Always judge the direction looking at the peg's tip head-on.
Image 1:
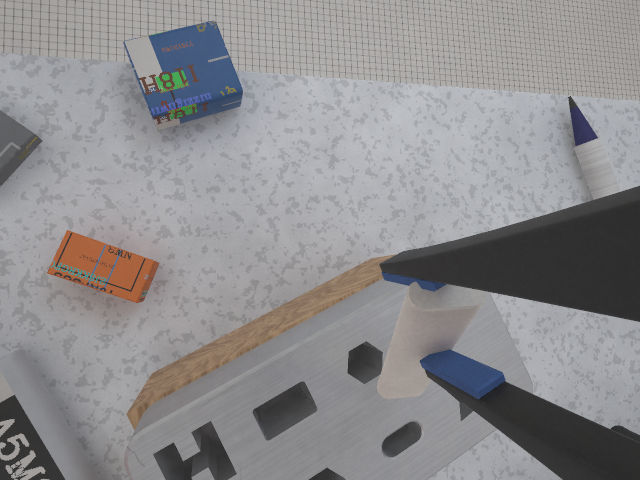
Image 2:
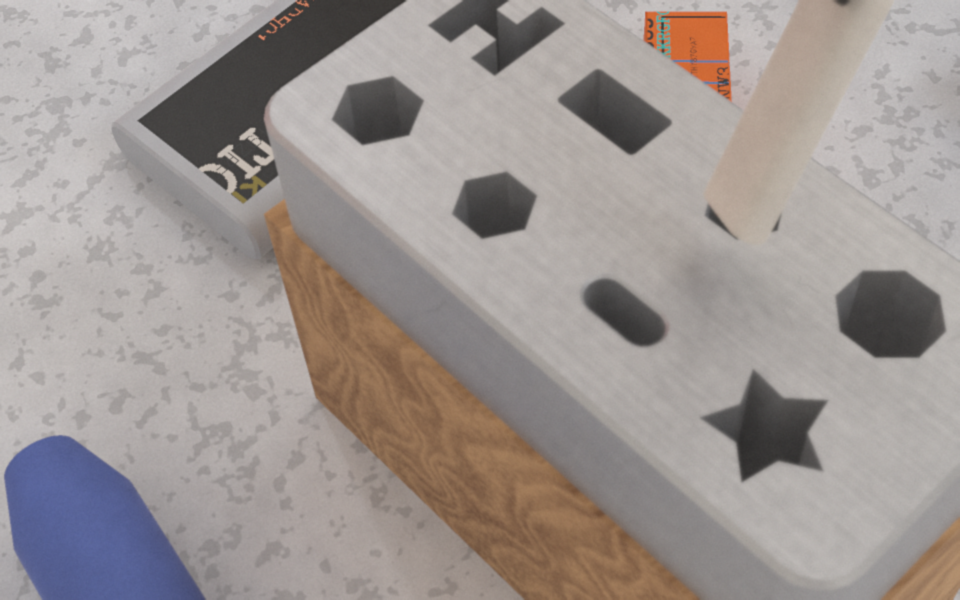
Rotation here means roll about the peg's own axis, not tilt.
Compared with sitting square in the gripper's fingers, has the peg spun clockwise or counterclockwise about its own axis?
Counterclockwise

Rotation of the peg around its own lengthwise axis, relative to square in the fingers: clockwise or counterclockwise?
Counterclockwise

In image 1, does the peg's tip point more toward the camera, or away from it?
Away
